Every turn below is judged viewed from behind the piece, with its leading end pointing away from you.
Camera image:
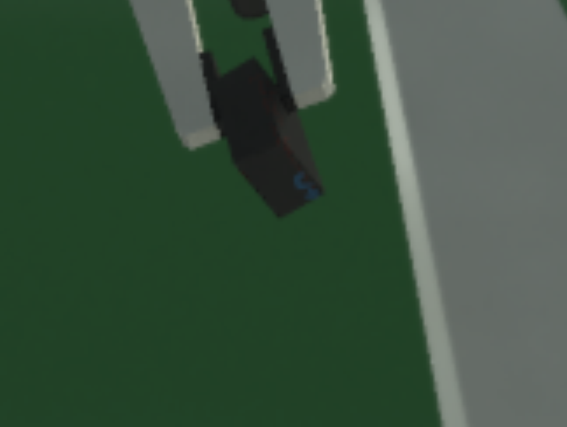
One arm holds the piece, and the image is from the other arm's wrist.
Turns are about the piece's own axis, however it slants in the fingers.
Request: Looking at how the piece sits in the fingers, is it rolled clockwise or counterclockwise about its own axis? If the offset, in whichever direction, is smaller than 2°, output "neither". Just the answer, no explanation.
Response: clockwise

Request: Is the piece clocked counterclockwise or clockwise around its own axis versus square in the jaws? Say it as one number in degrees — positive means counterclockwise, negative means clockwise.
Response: -11
